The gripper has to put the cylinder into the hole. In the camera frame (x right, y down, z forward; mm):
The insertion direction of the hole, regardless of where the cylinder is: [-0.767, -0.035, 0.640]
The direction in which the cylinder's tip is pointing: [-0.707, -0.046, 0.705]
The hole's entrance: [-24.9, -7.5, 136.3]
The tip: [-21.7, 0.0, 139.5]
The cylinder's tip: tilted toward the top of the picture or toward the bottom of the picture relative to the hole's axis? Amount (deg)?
Up, 1°
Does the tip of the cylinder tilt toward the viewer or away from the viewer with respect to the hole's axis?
Away
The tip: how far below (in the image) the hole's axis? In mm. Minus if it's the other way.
7
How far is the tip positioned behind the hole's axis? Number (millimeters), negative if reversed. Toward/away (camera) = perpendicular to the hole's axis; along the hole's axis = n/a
4
